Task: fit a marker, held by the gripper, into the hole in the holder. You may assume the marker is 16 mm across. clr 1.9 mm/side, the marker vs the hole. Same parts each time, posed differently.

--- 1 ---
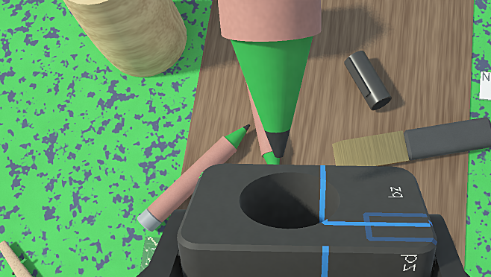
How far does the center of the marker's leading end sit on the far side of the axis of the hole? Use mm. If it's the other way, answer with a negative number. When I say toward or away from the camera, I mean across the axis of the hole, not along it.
-1.9

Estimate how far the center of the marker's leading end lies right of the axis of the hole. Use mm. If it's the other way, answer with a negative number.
-1.9
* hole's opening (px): [289, 198]
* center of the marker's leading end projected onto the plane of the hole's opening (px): [279, 203]

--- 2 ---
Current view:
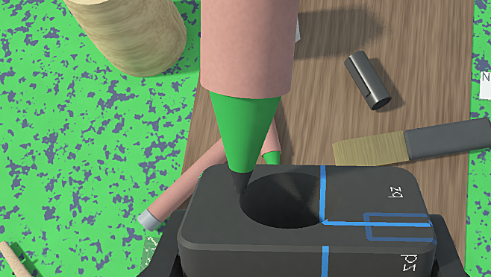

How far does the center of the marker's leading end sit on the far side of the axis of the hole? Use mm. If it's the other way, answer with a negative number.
2.5

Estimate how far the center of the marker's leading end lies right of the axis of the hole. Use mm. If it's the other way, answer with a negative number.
-9.7
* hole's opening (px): [289, 198]
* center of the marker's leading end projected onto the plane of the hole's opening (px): [240, 193]

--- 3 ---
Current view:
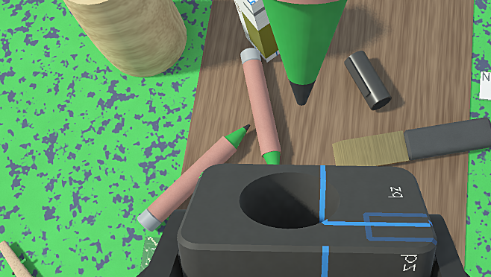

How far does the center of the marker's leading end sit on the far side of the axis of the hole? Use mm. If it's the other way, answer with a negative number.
-1.4

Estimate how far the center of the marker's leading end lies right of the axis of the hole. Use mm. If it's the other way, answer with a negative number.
2.1
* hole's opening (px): [289, 198]
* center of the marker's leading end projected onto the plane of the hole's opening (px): [300, 202]

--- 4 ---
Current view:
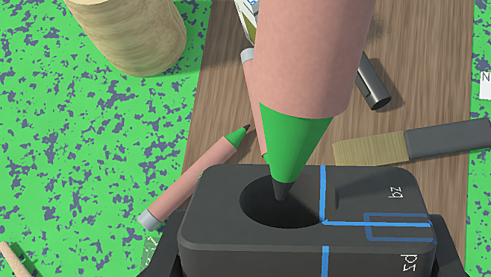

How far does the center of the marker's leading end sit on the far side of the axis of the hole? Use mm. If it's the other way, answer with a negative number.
-4.1

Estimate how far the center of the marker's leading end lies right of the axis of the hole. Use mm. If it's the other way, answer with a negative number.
-1.9
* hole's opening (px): [289, 198]
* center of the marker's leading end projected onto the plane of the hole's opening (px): [280, 210]

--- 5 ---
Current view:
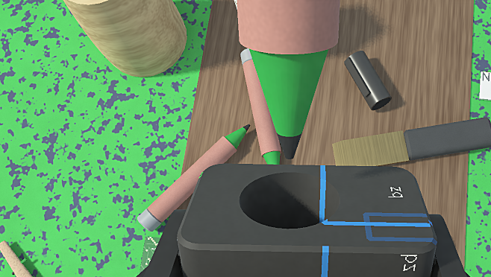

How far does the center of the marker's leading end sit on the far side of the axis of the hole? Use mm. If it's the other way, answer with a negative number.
0.0

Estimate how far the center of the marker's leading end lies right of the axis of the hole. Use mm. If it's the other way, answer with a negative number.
0.0
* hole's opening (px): [289, 198]
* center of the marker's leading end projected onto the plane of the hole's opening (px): [289, 198]

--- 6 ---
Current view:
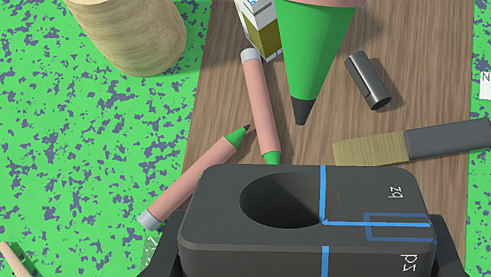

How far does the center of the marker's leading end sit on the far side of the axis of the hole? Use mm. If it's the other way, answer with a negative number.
0.8

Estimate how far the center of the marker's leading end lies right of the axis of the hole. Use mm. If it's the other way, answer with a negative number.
1.9
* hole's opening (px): [289, 198]
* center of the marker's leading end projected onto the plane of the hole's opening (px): [299, 195]
